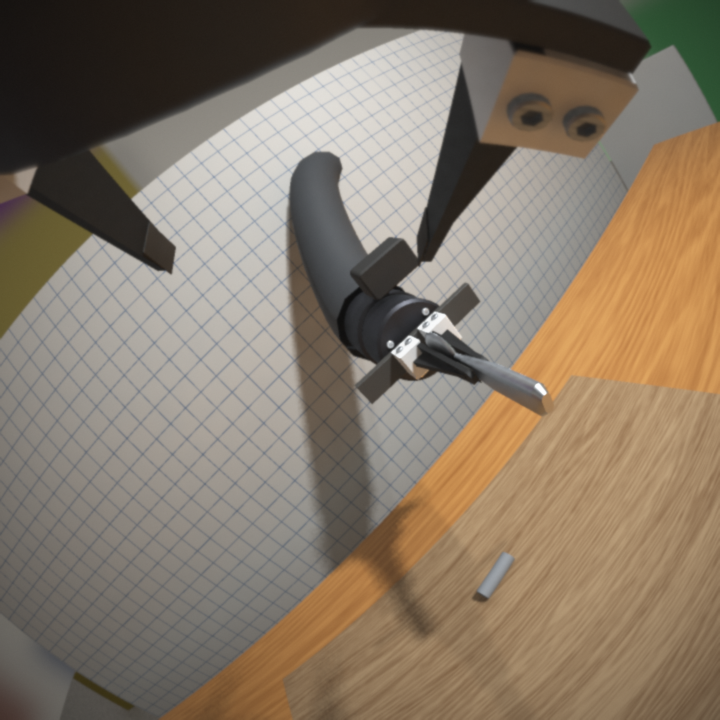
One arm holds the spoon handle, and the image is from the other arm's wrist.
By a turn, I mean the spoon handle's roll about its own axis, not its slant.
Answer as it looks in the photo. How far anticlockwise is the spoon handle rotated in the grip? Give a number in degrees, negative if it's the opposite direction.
-8
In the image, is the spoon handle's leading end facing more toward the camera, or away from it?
Toward
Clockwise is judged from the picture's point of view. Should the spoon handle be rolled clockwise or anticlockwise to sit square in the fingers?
Anticlockwise
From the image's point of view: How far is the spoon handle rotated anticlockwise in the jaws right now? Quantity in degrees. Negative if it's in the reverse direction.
-8
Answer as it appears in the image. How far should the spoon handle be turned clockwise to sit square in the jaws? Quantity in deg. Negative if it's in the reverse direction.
-8
